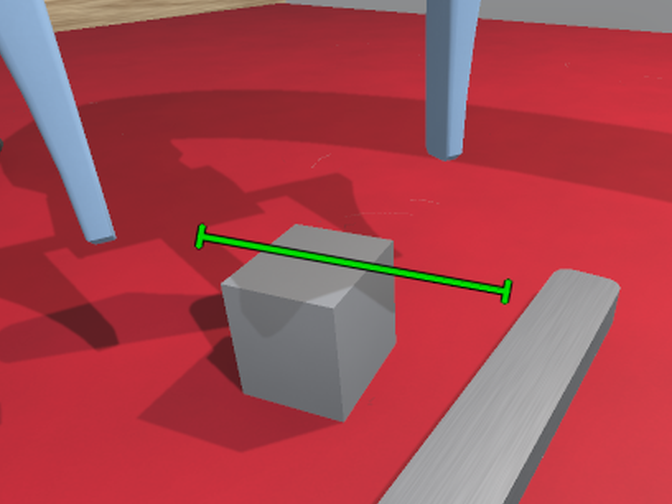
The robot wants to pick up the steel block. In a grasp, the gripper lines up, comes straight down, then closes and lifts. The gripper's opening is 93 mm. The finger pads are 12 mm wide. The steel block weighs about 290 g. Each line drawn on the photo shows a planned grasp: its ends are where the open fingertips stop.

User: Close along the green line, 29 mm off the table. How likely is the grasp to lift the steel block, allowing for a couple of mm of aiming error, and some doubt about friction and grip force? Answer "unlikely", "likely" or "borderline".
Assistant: likely
